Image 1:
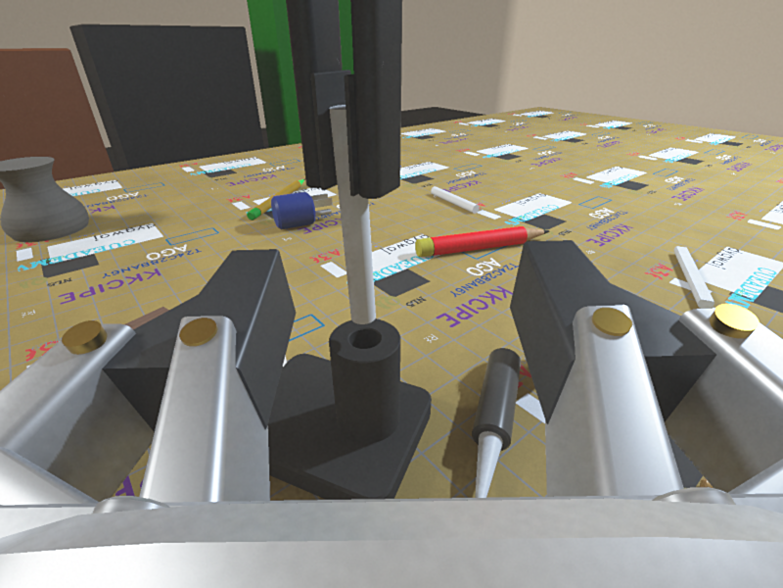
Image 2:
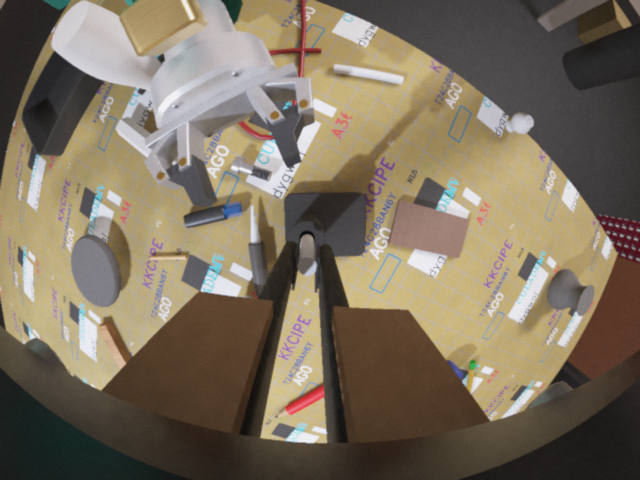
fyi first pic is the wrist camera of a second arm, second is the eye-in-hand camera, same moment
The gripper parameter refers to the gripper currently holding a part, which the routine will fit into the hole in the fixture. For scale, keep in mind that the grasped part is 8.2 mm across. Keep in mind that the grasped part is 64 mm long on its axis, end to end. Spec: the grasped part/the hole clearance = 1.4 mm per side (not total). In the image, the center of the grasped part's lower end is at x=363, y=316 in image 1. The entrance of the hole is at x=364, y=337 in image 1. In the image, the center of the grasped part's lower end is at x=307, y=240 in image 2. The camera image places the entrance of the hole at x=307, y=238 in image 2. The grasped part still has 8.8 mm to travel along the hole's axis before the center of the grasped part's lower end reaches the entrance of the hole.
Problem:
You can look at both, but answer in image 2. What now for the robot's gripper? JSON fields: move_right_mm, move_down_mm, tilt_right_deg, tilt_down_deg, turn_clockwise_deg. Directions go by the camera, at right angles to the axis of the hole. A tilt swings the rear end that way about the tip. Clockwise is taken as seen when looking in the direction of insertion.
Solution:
{"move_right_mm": -0.2, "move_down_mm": 0.0, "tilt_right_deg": -1, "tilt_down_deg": 1, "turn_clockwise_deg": 0}
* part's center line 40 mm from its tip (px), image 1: x=353, y=200
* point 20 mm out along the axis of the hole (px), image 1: x=362, y=288
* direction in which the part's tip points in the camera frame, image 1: [0.03, 0.84, 0.54]
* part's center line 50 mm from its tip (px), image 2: x=307, y=258
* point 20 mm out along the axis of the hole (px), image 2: x=306, y=244
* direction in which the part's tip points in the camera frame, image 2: [-0.07, -0.15, 0.99]
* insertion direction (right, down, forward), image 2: [-0.04, -0.17, 0.98]
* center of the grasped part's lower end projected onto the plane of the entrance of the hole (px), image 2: x=307, y=238
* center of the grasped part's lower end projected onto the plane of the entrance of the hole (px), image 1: x=364, y=337
